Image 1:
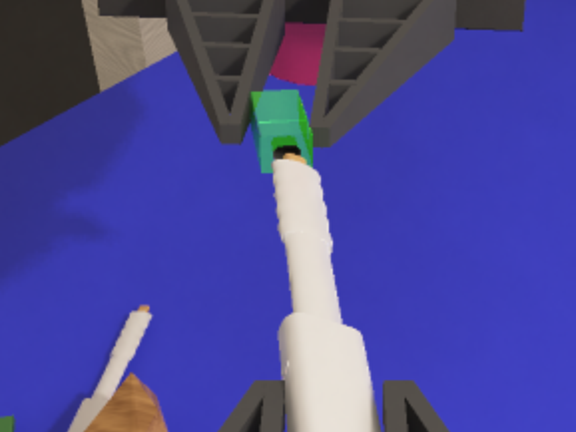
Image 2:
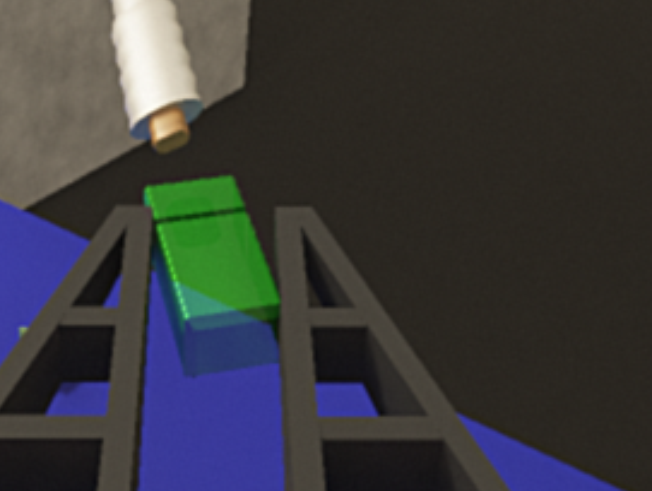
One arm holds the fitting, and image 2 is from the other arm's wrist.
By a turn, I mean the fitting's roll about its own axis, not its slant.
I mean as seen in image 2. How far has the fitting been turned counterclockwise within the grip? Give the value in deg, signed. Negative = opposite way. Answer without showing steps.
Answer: +24

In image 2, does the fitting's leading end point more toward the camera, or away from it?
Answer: toward

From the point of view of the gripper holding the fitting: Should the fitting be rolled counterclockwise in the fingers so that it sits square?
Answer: yes

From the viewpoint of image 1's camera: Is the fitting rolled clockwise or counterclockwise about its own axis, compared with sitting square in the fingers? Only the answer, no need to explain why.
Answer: clockwise
